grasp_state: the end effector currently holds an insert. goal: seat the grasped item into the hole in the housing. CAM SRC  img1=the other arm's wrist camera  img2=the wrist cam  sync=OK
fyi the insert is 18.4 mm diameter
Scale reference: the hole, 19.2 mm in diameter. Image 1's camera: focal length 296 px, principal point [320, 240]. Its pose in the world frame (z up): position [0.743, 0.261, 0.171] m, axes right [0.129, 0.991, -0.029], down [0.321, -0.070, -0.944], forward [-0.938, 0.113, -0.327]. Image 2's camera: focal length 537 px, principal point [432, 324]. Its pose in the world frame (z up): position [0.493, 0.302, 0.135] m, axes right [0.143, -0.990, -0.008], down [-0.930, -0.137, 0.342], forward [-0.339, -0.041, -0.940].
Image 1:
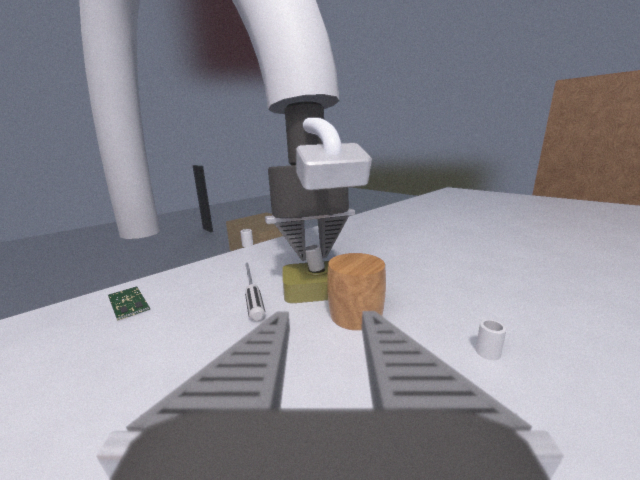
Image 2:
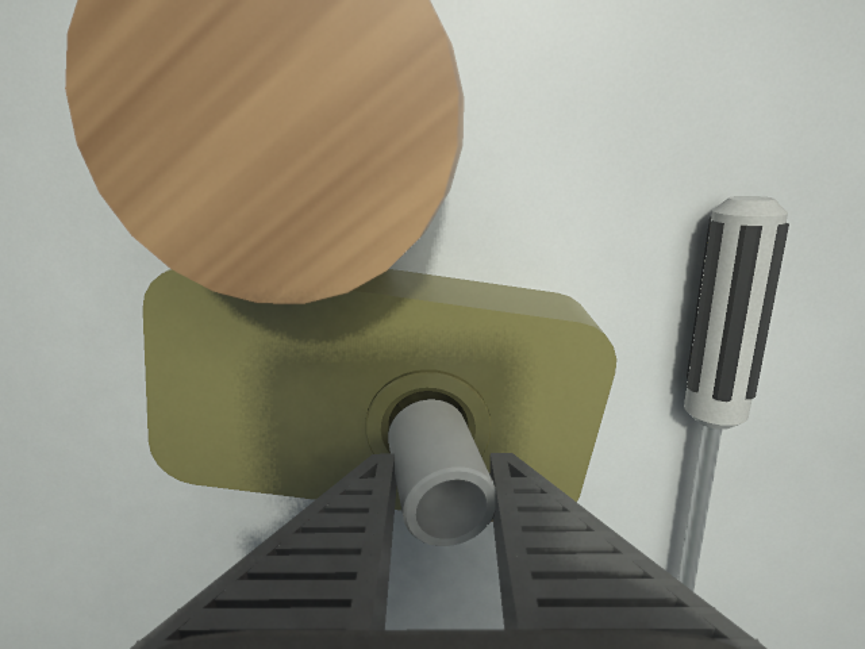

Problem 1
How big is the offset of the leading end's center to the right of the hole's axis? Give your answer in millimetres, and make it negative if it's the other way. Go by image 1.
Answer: 0

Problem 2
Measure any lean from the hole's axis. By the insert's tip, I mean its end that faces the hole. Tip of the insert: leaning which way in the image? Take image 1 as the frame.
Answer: Right

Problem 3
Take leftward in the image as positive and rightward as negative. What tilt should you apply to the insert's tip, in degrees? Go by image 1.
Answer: 11°

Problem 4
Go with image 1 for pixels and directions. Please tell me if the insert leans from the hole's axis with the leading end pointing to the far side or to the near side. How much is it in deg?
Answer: Far side, 1 degree

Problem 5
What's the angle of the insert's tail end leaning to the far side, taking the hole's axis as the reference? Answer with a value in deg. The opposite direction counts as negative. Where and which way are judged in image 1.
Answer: -1

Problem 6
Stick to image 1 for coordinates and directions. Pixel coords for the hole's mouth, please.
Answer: [316, 269]

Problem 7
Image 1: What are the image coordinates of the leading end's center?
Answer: [317, 267]

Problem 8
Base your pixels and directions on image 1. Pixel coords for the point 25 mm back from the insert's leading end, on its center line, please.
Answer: [312, 248]

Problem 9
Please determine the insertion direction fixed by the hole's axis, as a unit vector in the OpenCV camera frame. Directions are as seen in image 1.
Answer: [0.03, 0.94, 0.33]

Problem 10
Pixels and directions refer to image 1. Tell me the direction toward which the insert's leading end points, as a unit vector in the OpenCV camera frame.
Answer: [0.22, 0.91, 0.35]

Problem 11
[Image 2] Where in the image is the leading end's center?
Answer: [427, 434]

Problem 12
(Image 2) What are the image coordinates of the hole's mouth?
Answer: [428, 430]

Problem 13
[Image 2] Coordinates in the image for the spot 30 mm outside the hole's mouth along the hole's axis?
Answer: [425, 516]

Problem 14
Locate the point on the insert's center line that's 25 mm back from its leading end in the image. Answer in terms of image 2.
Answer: [450, 506]

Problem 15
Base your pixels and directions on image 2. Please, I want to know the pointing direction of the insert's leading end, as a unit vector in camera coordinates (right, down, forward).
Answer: [-0.18, -0.36, 0.92]

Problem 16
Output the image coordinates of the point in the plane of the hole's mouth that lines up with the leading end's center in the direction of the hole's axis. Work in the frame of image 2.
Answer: [427, 430]

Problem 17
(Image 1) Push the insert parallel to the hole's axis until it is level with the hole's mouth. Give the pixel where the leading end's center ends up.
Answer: [317, 269]

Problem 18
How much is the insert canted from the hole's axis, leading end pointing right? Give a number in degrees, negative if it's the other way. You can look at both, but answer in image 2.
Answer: -11

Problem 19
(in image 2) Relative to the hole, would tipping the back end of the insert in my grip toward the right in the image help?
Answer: No
